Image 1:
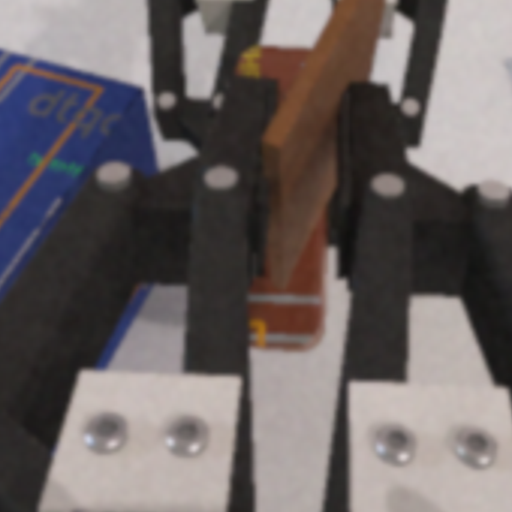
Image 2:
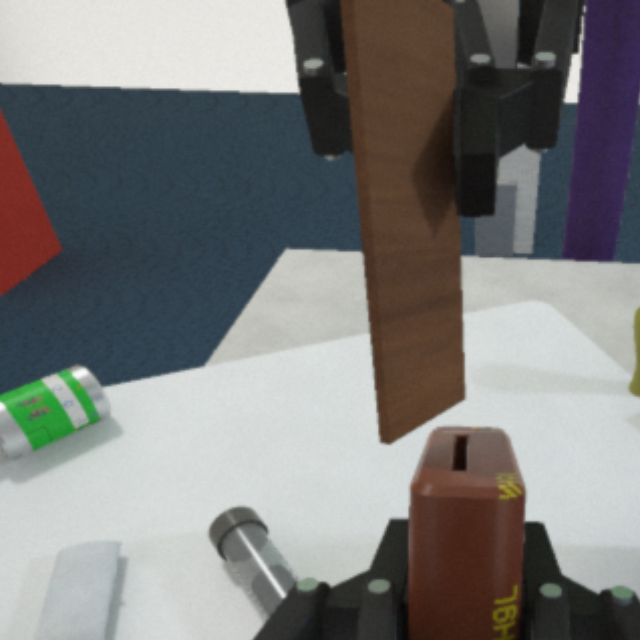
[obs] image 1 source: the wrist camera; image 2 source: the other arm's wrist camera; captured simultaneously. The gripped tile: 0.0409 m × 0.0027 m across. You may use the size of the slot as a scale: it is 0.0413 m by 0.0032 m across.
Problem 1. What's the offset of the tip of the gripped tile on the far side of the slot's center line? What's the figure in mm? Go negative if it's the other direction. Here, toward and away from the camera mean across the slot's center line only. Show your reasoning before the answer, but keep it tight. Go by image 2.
Tip at (427, 419), slot at (460, 450)
Gap along the axis ≈ 6.3 mm
Pushed straight in, it lands at (427, 444)
Its miss has a component of 5.6 px away from the camera
Scale that way ≈ 0.81 px/mm
Offset = 5.6 / 0.81 = 6.9 mm
=> 6.9
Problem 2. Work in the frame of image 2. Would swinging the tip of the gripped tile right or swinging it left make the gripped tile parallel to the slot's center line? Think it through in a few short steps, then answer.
Tip at (427, 419)
50 mm back along its center line: (414, 198)
If it were straight, that would be at (429, 201)
The difference has a component of 13.7 px left
At about 4.5 px/mm, that's 13.7 / 4.5 = 3.0 mm
Its rear end leans asin(3.0 / 50) = 3° that way, so its tip points right
=> left
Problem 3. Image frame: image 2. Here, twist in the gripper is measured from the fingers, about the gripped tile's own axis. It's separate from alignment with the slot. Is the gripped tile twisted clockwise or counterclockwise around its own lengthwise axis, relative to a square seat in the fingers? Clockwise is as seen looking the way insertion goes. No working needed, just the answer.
clockwise
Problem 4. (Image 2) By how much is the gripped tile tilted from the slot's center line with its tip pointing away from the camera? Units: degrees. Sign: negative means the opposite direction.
7
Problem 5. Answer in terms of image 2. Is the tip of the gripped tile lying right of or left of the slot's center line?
left
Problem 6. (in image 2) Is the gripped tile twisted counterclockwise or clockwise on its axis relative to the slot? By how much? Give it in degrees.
clockwise, 23°
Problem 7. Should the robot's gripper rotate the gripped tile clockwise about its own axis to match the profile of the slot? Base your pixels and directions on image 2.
no
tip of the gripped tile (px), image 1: (318, 206)
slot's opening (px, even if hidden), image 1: (284, 182)
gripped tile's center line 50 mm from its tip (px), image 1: (326, 124)
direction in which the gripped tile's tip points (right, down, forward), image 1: [-0.04, 0.46, 0.89]
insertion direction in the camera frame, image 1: [0.02, 0.35, 0.94]
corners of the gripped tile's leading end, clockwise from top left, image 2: (379, 443), (456, 399), (465, 399), (390, 445)
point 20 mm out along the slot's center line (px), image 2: (462, 366)
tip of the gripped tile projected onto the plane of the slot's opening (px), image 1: (319, 210)
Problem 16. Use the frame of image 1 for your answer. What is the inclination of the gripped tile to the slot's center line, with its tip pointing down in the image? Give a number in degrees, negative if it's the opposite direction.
7
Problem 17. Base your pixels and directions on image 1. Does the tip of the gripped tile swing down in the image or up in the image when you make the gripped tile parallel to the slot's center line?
up
